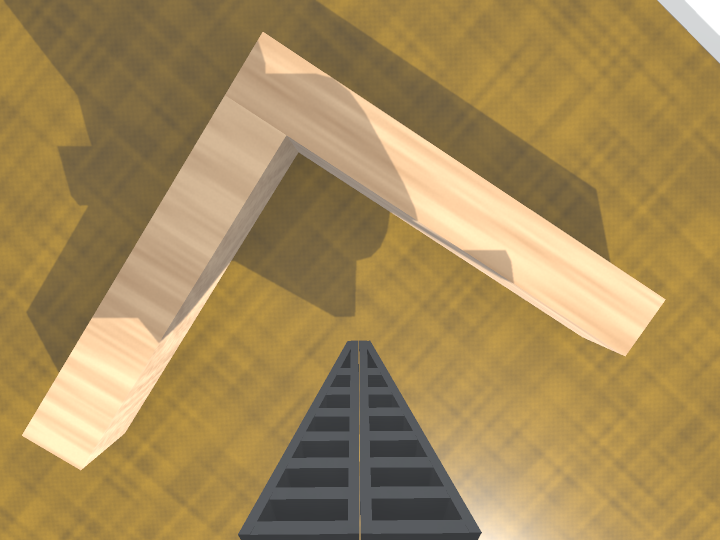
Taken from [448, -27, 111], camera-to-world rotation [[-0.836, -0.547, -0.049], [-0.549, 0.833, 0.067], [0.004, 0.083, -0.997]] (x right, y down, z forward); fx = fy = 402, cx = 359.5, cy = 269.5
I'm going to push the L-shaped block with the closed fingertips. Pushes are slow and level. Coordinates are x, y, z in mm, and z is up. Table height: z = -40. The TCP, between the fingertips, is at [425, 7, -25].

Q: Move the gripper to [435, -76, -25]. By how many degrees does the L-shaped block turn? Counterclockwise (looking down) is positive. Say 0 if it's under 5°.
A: 17

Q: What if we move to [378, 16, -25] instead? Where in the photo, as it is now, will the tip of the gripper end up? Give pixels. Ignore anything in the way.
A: [457, 447]
